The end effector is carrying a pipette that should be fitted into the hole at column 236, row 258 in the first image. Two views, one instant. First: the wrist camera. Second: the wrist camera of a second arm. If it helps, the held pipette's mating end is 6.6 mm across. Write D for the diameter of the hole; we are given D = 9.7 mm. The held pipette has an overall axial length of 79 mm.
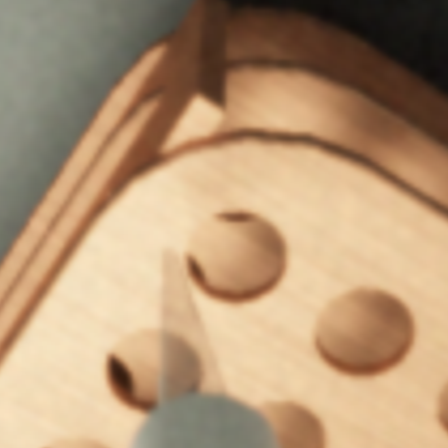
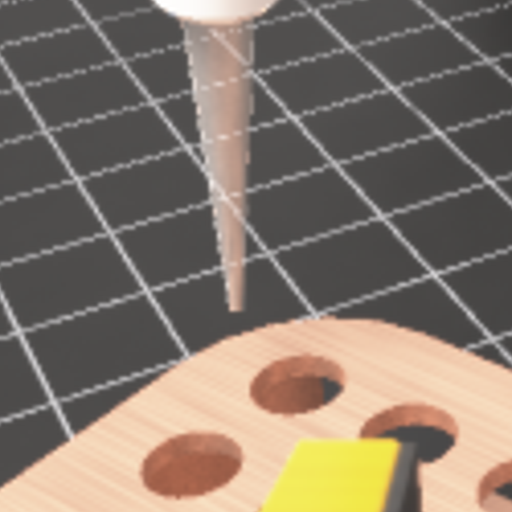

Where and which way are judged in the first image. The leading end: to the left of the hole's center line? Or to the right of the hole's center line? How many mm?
6.1 mm left
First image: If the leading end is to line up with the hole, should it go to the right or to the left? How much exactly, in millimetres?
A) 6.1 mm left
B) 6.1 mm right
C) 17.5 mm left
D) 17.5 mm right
B
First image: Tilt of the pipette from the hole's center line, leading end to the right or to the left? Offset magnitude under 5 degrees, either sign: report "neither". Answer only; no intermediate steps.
Left
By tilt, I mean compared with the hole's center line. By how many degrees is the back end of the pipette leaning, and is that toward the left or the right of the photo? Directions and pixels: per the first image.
6°, toward the right.
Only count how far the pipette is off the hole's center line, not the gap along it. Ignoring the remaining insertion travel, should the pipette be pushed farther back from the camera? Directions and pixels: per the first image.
Yes.
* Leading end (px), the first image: [169, 254]
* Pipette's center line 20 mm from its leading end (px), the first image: [187, 363]
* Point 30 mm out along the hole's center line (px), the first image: [235, 426]
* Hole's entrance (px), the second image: [297, 384]
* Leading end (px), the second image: [236, 307]
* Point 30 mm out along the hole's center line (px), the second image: [252, 121]
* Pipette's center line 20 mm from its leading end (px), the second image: [225, 132]
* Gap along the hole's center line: 6.8 mm
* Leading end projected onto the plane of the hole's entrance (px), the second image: [246, 361]
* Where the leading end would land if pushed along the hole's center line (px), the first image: [171, 221]
